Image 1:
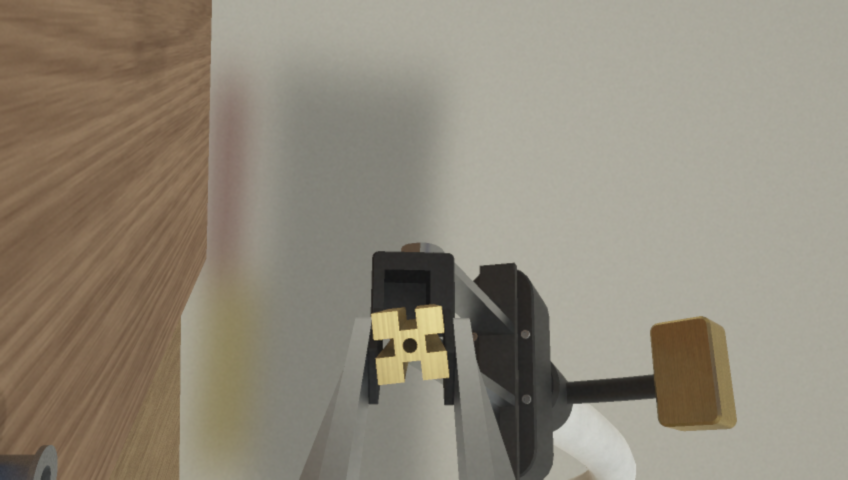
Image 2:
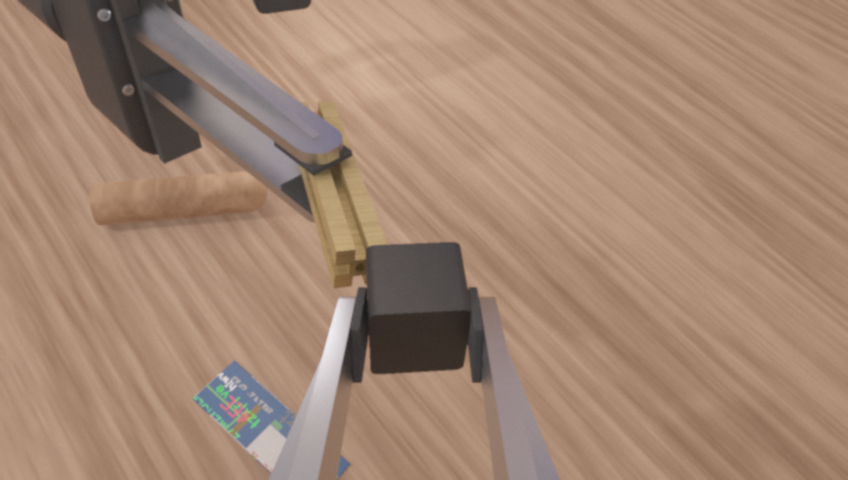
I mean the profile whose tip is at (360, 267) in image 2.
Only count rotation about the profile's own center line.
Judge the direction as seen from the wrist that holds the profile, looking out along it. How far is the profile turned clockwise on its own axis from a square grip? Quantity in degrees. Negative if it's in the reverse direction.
-7

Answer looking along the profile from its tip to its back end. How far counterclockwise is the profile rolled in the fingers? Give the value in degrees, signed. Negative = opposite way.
-7

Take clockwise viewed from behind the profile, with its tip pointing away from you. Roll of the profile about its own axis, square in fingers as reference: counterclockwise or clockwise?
Counterclockwise

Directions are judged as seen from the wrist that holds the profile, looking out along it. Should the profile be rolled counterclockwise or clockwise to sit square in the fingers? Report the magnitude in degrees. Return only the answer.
Clockwise, 7°
